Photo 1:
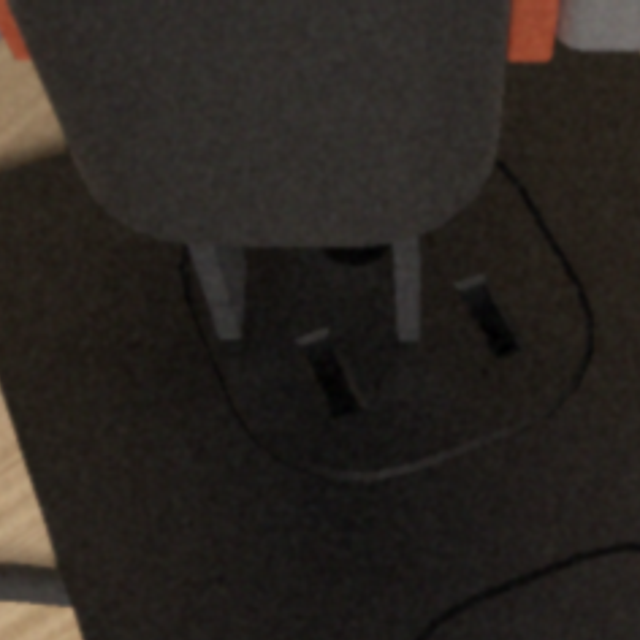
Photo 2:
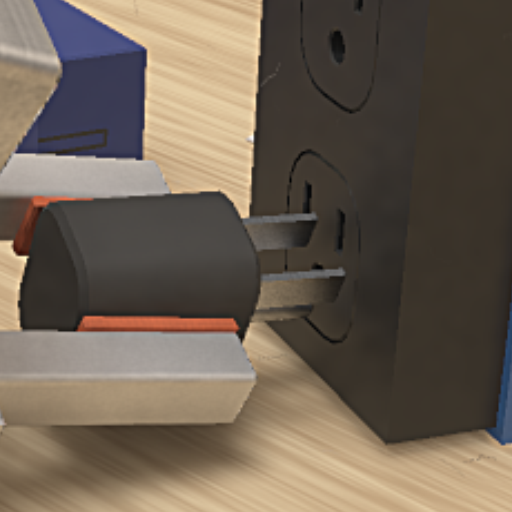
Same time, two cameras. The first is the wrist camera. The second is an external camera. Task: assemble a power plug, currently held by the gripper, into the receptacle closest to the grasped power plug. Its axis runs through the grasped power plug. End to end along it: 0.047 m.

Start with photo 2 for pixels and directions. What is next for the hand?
Swing the power plug's back end 2° toward the bottom of the picture and 2° away from the viewer, pivoting on its tip. Roll it 23° anticlockwise, as seen from its back end. Move the power plug 5.2 mm toward the top of the picture and 0.8 mm away from the viewer. Then guide it straight in.
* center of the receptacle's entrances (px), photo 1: (384, 292)
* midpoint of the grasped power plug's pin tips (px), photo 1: (324, 246)
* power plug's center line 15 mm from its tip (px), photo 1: (299, 78)
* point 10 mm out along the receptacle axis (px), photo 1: (377, 188)
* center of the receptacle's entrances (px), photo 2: (320, 246)
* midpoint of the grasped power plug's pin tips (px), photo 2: (317, 278)
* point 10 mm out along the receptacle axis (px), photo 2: (265, 253)
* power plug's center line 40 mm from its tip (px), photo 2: (91, 297)
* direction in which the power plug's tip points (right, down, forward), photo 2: [0.91, -0.10, 0.40]
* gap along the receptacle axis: 1.6 mm
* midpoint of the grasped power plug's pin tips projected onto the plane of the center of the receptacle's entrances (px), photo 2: (326, 277)
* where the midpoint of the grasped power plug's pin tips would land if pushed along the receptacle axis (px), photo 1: (326, 262)
